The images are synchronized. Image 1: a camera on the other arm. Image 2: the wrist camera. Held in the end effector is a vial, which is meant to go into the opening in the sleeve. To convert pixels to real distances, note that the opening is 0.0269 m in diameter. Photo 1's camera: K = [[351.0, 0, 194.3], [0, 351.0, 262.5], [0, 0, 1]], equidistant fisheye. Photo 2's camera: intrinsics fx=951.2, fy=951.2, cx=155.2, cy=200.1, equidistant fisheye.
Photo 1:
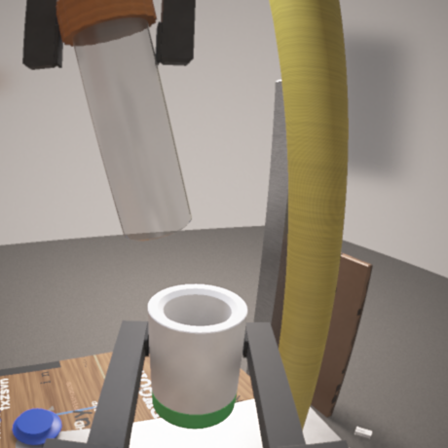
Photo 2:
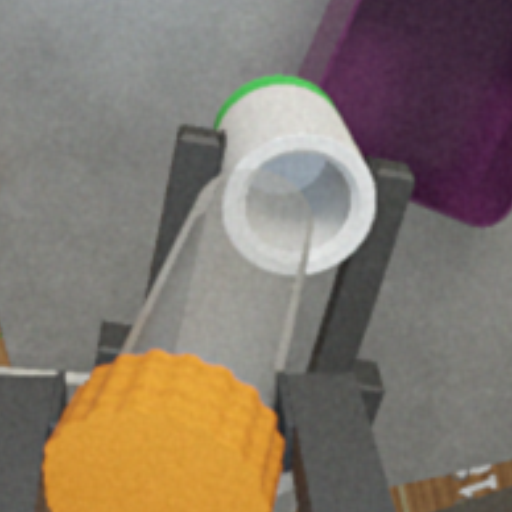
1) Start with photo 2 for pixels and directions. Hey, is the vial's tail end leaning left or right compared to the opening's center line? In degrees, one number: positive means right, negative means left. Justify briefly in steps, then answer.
Leading end at (253, 223)
50 mm back along its center line: (207, 353)
If it were straight, that would be at (280, 350)
The difference has a component of 71.5 px left
At about 5.94 px/mm, that's 71.5 / 5.94 = 12.0 mm
Its tail end leans asin(12.0 / 50) = 14° that way, so its leading end points right
Answer: -14
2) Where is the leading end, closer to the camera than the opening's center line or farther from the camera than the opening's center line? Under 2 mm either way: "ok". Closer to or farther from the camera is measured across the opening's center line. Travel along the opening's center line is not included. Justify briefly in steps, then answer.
Photo 2: leading end at (253, 223), opening at (299, 207)
Photo 1: leading end at (158, 227), opening at (197, 305)
Let g be the gap along the axis, d the offset away from photo 2's camera, and s the offset to the right in photo 2
s ≈ -11.1 mm
In photo 2 it looks 0.2 mm out along the axis: 0.43 g + 0.9 d + 0.05 s = 0.2
In photo 1 it looks 28.1 mm out along the axis: 0.88 g - 0.42 d + 0.23 s = 28.1
Solving: g = 28.7 mm, d = -12.9 mm
Answer: Closer
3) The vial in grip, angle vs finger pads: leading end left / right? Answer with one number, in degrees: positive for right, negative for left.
14
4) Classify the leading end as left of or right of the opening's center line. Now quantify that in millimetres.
11.1 mm left
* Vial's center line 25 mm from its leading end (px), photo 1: (141, 162)
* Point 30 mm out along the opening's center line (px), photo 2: (317, 264)
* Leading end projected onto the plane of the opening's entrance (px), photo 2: (243, 172)
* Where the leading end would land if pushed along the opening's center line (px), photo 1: (158, 296)
